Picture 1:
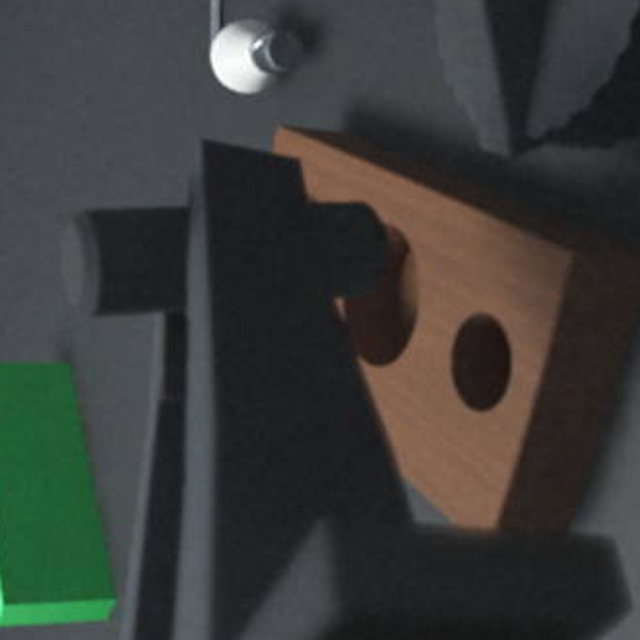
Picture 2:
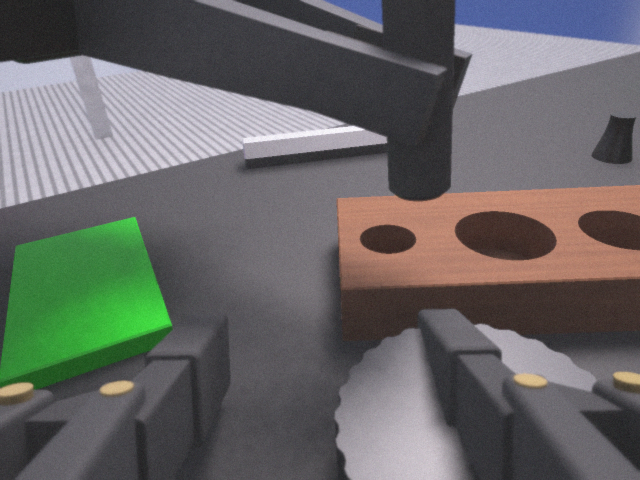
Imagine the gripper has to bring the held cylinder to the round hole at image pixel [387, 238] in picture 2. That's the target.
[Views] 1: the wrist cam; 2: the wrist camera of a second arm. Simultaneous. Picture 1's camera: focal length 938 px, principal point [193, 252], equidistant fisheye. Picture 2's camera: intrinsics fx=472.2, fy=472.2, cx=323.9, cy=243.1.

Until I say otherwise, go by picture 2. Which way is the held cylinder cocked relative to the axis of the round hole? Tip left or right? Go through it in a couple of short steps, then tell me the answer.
Tip at [419, 192]
30 mm back along its center line: [418, 69]
If it were straight, that would be at [427, 71]
The difference has a component of 8.3 px left
At about 4.49 px/mm, that's 8.3 / 4.49 = 1.8 mm
Its rear end leans asin(1.8 / 30) = 3° that way, so its tip points right
Final answer: right
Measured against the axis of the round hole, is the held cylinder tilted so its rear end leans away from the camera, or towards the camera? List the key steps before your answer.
Tip at [419, 192]
30 mm back along its center line: [418, 69]
If it were straight, that would be at [427, 71]
The difference has a component of 2.2 px away from the camera
At about 0.97 px/mm, that's 2.2 / 0.97 = 2.3 mm
Its rear end leans asin(2.3 / 30) = 4° that way, so its tip points towards the camera
Final answer: away
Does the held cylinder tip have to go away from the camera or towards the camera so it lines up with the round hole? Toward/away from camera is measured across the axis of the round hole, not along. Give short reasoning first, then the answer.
Picture 2: tip at [419, 192], round hole at [387, 238]
Picture 1: tip at [369, 248], round hole at [480, 362]
Let g be the gap along the axis, d the offset away from picture 2's camera, and s the offset to the right in picture 2
s ≈ 8.3 mm
In picture 2 it looks 12.1 mm out along the axis: 0.86 g + 0.52 d - 0.02 s = 12.1
In picture 1 it looks -19.0 mm across the axis (down is positive): 0.84 d - 0.53 s = -19.0
Solving: g = 24.8 mm, d = -17.4 mm
Final answer: away
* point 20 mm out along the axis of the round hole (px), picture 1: [387, 364]
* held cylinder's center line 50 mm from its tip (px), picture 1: [72, 264]
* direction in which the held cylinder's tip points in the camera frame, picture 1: [0.92, -0.05, 0.38]
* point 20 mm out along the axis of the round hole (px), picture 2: [389, 180]
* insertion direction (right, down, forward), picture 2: [0.05, 0.85, 0.53]
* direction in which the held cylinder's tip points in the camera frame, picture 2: [0.10, 0.89, 0.45]
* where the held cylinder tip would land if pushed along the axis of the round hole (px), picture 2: [414, 270]
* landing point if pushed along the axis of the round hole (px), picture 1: [485, 255]
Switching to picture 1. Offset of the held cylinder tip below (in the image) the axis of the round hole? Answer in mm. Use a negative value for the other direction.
-19.1
